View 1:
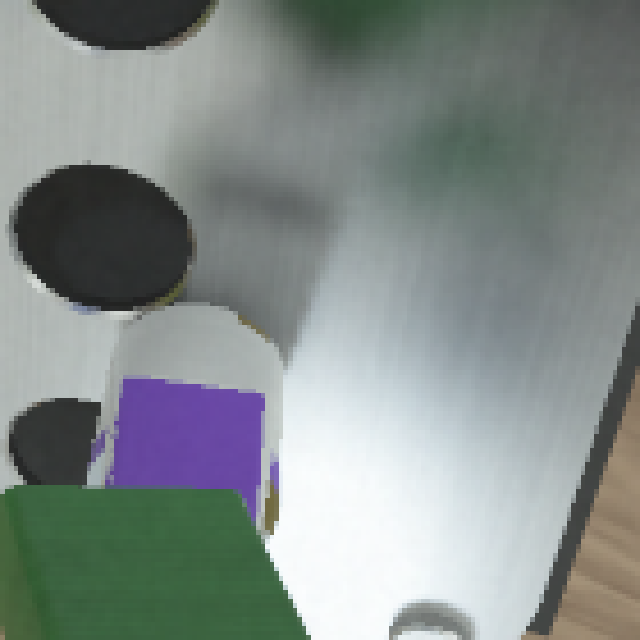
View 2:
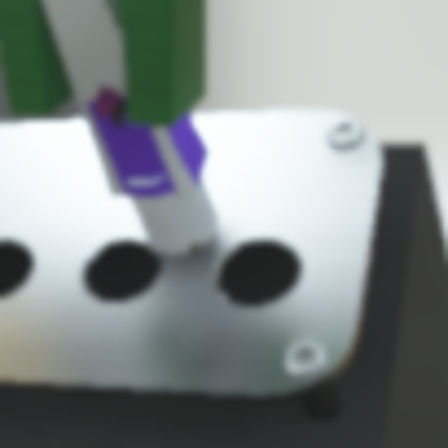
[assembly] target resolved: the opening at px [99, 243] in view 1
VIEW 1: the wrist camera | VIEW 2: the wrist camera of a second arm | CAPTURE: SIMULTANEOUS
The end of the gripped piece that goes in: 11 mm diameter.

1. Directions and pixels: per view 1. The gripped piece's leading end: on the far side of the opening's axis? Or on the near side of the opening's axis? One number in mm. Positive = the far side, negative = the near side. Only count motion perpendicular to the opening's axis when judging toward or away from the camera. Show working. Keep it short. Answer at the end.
View 1: leading end at (195, 368), opening at (99, 243)
View 2: leading end at (183, 228), opening at (121, 269)
Let g be the gap along the axis, d the offset away from view 1's camera, and s the offset to the right in view 1
s ≈ 8.7 mm
In view 1 it looks 5.3 mm out along the axis: 0.58 g + 0.81 d - 0.06 s = 5.3
In view 2 it looks 1.8 mm out along the axis: 0.64 g - 0.54 d + 0.54 s = 1.8
Solving: g = 1.0 mm, d = 6.5 mm
So: 6.5

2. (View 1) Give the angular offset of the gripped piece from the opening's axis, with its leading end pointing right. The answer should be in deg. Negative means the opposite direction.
-6

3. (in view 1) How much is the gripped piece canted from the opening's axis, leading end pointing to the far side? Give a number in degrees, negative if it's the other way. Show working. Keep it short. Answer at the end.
Leading end at (195, 368)
10 mm back along its center line: (185, 455)
If it were straight, that would be at (163, 461)
The difference has a component of 11.6 px to the near side
At about 11.79 px/mm, that's 11.6 / 11.79 = 1.0 mm
Its rear end leans asin(1.0 / 10) = 6° that way, so its leading end points to the far side
So: 6

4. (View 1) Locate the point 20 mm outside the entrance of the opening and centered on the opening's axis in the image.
(13, 424)

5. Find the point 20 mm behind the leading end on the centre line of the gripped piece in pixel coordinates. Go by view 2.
(140, 130)

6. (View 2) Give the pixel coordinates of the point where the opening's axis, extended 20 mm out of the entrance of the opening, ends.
(81, 187)

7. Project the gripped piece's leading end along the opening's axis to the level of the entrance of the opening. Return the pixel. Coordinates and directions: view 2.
(185, 231)

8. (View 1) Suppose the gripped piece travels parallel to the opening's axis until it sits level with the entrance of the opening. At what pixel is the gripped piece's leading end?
(198, 360)
